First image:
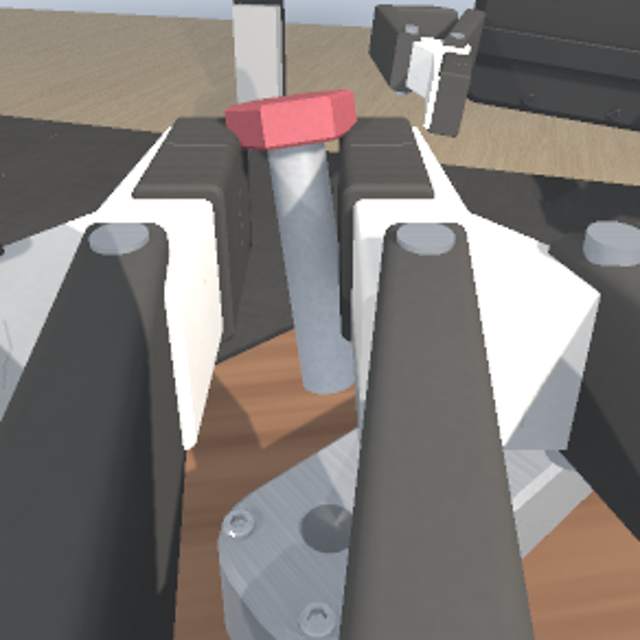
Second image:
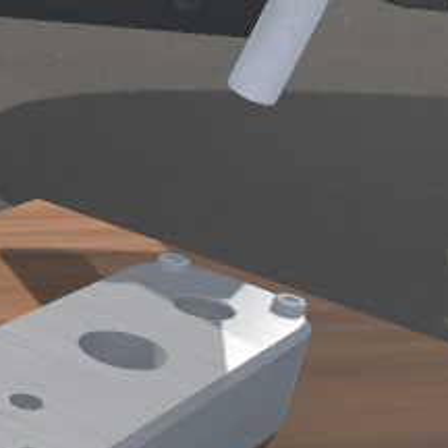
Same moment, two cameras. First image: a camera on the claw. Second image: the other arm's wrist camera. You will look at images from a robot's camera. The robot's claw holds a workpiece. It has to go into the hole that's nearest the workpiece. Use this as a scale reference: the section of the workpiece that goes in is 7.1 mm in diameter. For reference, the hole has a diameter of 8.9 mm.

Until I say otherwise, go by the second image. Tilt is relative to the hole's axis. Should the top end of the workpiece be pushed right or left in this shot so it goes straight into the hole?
Left.

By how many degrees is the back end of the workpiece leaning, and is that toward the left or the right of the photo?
12°, toward the right.

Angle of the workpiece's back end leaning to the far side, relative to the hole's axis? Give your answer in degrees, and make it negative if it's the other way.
-6

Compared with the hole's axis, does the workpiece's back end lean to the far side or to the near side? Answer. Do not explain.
Near side

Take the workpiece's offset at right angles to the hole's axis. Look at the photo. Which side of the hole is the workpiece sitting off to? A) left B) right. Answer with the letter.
A

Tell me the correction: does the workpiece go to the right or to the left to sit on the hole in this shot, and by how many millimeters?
To the right, 1 millimeter

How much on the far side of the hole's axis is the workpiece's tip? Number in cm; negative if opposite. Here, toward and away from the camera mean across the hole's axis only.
0.2

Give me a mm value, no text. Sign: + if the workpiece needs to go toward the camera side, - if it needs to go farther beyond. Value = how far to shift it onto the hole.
2

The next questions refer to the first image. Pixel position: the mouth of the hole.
(329, 526)

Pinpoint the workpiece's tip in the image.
(329, 380)

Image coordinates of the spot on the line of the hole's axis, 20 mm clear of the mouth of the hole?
(329, 427)

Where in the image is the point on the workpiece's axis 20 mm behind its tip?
(309, 238)

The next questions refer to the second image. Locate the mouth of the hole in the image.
(203, 306)

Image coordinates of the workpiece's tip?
(251, 91)

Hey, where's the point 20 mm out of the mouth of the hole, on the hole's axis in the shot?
(239, 174)

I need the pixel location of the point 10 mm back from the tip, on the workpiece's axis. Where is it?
(286, 23)

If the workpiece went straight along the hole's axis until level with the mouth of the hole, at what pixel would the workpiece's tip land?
(196, 299)

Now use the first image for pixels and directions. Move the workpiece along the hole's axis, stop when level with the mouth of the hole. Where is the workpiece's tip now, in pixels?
(329, 541)

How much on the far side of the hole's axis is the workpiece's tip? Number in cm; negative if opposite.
-0.3

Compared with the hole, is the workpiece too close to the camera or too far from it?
Too close
